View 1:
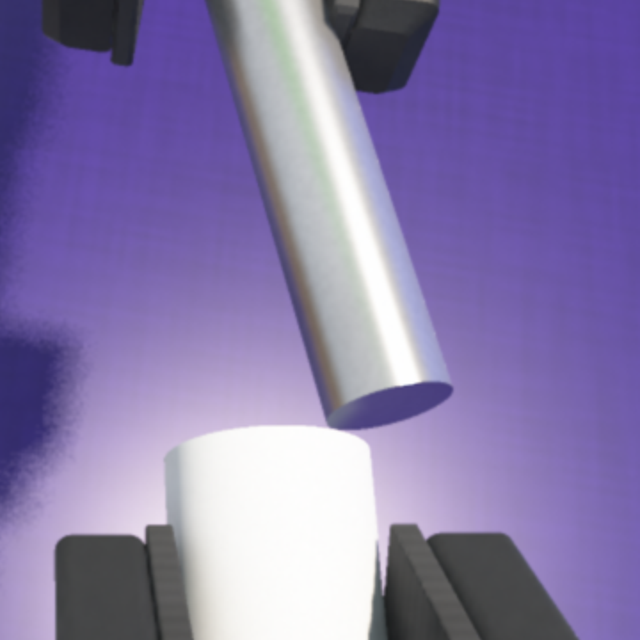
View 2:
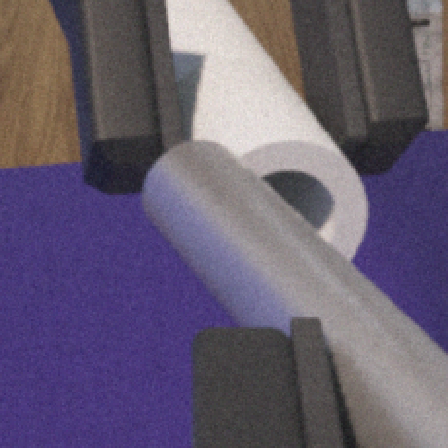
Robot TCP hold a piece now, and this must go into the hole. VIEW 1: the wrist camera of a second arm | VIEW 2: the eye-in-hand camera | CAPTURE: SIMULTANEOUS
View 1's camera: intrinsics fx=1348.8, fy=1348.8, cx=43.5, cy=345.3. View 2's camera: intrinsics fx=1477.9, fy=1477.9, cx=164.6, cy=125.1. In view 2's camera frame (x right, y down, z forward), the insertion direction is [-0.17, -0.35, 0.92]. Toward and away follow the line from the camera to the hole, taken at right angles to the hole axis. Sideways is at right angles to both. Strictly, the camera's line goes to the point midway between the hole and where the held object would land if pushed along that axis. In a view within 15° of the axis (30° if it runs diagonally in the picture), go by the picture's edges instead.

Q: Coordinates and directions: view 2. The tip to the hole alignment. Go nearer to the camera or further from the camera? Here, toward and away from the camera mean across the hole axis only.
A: Further
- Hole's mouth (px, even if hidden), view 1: [265, 457]
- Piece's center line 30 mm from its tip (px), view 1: [292, 93]
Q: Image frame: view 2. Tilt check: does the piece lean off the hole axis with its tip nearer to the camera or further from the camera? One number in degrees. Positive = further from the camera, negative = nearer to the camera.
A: -6
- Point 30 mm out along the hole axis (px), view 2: [376, 379]
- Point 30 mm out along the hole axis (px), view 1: [244, 140]
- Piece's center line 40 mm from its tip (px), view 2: [404, 414]
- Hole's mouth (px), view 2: [283, 220]
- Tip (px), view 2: [194, 190]
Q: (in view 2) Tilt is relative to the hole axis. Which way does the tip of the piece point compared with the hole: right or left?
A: Left
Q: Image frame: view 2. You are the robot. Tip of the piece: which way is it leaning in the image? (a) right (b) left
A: b
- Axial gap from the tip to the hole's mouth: 2.7 mm
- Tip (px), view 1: [389, 406]
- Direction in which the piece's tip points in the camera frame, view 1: [0.19, 0.91, -0.38]
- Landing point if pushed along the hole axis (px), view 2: [188, 179]
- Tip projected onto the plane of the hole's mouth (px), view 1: [392, 438]
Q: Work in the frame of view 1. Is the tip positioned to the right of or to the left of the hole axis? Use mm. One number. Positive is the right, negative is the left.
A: +10.2
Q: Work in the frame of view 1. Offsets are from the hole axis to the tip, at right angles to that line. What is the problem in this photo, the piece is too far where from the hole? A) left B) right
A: B
